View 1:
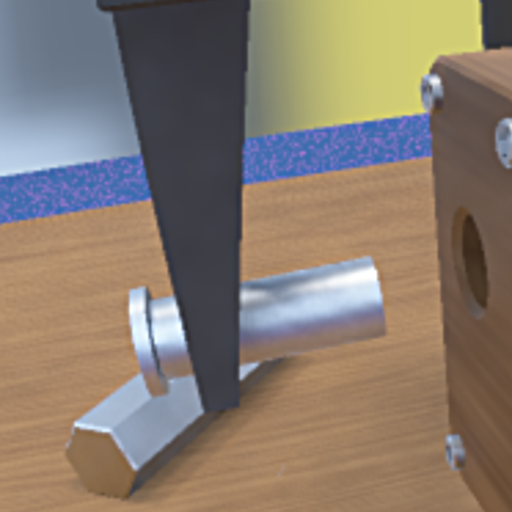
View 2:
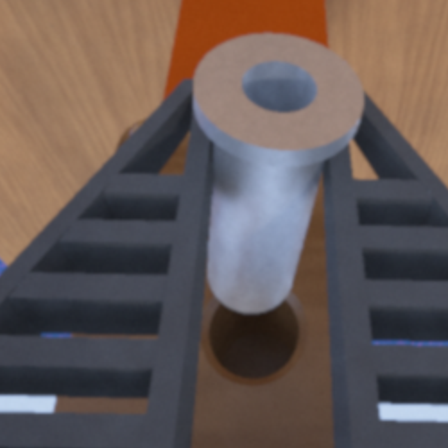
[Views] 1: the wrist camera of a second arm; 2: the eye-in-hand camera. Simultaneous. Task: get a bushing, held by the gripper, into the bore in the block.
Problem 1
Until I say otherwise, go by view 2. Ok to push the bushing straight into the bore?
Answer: Not yet. Swing the bushing's rear end 7° left and 4° closer to the camera, pivoting on its tip. Move the bushing 3 mm closer to the camera. Then slide it straight in.
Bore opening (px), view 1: (469, 262)
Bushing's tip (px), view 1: (378, 296)
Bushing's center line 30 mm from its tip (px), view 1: (157, 340)
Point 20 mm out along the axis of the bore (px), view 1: (324, 286)
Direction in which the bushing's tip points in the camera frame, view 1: [0.97, -0.19, 0.16]
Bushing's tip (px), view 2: (250, 272)
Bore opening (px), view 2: (253, 328)
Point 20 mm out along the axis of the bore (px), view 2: (247, 268)
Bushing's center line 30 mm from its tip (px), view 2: (276, 103)
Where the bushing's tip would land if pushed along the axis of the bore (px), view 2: (254, 309)
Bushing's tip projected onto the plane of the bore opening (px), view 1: (470, 281)
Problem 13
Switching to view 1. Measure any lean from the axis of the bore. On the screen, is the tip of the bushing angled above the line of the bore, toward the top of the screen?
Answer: Yes
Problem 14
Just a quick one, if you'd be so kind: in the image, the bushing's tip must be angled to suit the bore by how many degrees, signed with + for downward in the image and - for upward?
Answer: +2°
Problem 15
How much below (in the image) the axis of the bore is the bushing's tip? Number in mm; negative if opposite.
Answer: 2
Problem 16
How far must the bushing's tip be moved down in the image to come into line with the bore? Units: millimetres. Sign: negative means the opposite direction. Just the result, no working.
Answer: -2
